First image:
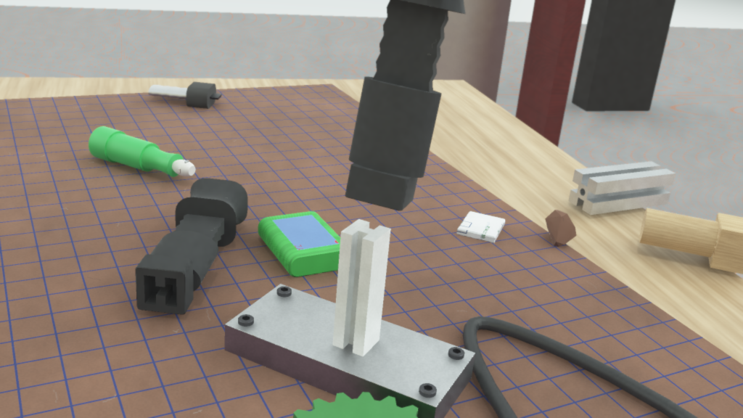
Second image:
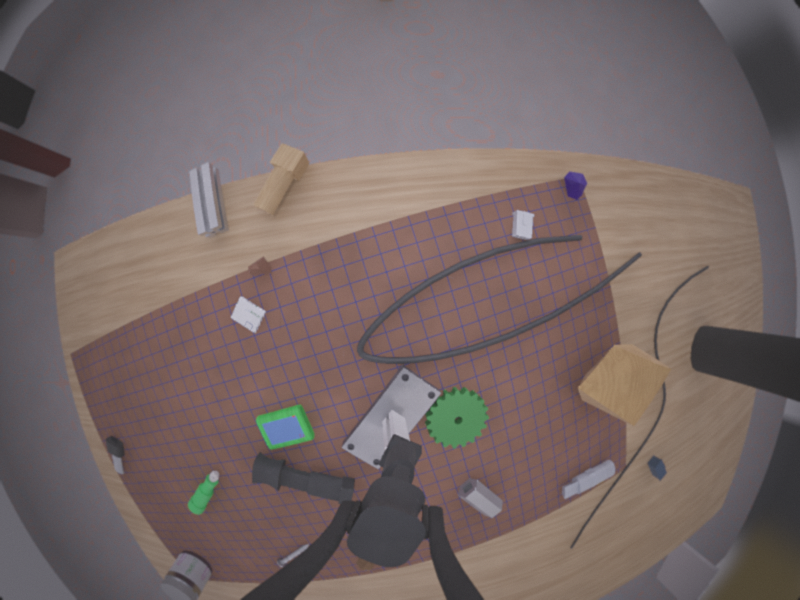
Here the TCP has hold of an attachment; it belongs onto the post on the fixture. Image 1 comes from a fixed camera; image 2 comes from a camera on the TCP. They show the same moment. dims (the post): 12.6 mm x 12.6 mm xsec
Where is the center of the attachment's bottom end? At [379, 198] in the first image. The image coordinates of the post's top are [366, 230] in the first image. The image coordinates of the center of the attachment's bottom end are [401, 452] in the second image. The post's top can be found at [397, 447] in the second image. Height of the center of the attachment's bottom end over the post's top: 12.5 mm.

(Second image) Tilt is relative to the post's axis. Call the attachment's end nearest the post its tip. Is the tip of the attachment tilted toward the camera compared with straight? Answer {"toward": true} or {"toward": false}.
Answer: {"toward": false}
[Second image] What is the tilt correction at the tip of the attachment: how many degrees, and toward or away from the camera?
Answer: 9° toward the camera
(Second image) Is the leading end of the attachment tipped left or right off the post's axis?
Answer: Right
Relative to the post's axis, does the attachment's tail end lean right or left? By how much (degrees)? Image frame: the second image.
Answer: 7° left
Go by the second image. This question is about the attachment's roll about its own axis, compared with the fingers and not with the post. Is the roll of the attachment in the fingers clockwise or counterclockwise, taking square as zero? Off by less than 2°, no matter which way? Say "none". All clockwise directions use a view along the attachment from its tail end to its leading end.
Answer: Clockwise
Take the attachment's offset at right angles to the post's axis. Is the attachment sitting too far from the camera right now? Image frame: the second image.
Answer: No
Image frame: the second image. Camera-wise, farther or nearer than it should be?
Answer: Nearer
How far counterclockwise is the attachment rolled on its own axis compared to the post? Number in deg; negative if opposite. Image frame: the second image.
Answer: 12
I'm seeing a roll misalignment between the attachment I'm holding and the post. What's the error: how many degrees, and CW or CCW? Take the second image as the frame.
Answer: 12° CCW
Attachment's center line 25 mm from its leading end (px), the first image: [394, 125]
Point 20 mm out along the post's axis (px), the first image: [370, 175]
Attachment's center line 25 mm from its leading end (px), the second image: [398, 469]
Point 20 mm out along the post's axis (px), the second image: [399, 463]
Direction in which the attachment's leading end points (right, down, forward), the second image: [0.07, 0.09, 0.99]
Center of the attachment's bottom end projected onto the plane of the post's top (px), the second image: [399, 443]
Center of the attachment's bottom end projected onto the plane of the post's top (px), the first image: [376, 232]
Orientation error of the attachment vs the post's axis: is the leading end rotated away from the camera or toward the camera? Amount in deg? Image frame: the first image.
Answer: 10° toward
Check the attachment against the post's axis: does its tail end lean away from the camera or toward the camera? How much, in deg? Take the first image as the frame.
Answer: 10° away
